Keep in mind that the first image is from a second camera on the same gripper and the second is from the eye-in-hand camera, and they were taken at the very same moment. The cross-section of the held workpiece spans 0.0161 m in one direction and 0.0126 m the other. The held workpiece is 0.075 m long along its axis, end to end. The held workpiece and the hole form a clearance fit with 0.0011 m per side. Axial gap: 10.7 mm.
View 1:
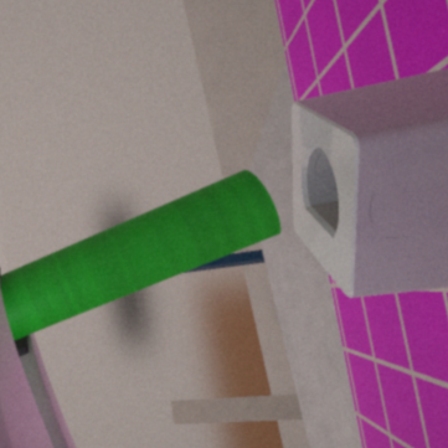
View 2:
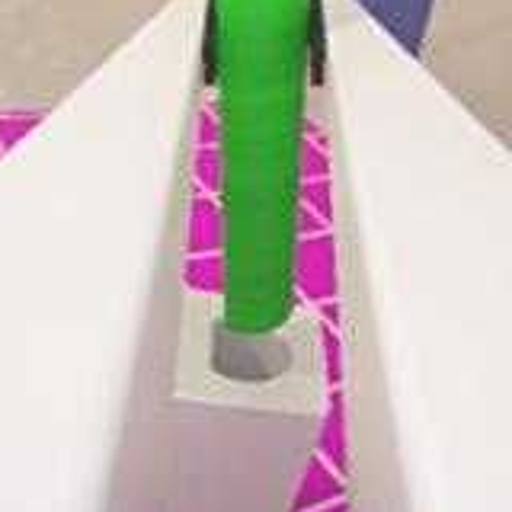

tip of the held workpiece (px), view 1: (259, 204)
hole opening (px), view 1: (318, 193)
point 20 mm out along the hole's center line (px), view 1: (212, 210)
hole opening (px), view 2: (244, 346)
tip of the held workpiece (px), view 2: (251, 302)
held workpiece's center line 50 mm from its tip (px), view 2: (252, 86)
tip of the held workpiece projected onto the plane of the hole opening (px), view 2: (240, 342)
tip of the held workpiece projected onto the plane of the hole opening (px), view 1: (316, 194)

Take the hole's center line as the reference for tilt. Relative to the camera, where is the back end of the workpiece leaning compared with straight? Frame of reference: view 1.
Toward the camera

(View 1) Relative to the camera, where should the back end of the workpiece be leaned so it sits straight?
Away from the camera

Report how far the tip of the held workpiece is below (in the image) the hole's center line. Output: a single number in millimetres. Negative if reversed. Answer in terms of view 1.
0.2

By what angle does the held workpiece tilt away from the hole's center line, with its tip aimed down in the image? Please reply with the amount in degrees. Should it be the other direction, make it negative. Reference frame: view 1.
-15

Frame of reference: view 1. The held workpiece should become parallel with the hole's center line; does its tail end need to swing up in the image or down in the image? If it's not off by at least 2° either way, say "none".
up

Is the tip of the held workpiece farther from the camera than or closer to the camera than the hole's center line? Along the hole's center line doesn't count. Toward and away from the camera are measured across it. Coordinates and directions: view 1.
farther

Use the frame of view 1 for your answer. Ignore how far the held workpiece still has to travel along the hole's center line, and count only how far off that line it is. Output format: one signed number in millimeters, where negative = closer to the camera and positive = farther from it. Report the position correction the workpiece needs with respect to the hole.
-1.3
